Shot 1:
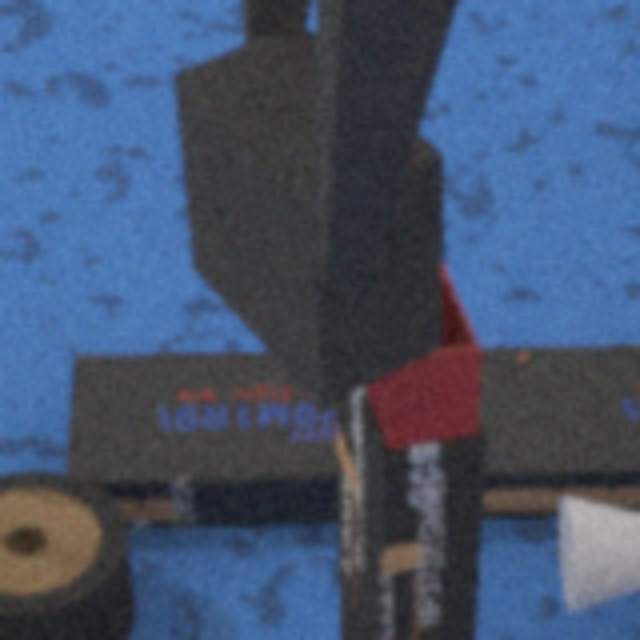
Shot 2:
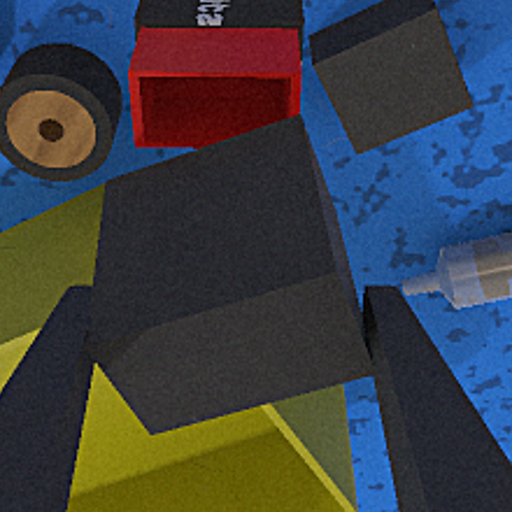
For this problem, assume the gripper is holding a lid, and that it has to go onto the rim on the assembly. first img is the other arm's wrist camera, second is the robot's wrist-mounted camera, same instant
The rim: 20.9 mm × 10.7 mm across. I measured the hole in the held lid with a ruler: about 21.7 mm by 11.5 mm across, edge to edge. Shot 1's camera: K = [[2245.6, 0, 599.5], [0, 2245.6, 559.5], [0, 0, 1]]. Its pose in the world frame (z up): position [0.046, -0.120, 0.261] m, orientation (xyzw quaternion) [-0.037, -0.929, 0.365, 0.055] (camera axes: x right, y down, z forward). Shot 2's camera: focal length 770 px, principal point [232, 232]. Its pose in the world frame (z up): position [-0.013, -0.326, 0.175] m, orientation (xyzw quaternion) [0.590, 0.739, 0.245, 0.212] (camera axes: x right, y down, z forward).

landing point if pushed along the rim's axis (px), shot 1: [316, 319]
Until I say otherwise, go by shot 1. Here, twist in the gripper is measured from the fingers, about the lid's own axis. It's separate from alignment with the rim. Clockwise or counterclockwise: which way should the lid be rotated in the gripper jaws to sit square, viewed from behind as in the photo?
Clockwise
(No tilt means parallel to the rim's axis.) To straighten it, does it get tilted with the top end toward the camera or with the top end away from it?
Top away
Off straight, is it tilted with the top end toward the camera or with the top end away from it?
Top toward
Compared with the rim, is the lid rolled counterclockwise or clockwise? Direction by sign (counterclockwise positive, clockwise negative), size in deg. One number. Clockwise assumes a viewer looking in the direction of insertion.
20
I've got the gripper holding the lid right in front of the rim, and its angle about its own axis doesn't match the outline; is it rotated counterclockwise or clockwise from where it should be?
It's rotated 20° counterclockwise from where it should be.
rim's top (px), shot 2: [215, 111]
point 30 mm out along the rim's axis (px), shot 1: [416, 82]
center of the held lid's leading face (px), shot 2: [223, 194]
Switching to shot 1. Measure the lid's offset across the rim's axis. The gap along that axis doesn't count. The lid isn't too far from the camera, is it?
No, it isn't.
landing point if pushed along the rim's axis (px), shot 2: [223, 188]
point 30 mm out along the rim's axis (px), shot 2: [202, 268]
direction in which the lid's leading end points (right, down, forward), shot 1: [-0.07, 0.62, 0.78]
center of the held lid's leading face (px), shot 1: [316, 310]
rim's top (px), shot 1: [411, 298]
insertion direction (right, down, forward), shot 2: [0.02, -0.61, 0.79]
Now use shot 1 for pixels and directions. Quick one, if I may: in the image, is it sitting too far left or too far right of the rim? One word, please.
left
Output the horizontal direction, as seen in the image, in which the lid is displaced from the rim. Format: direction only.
left
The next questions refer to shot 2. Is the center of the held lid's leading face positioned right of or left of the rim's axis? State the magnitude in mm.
1.8 mm right
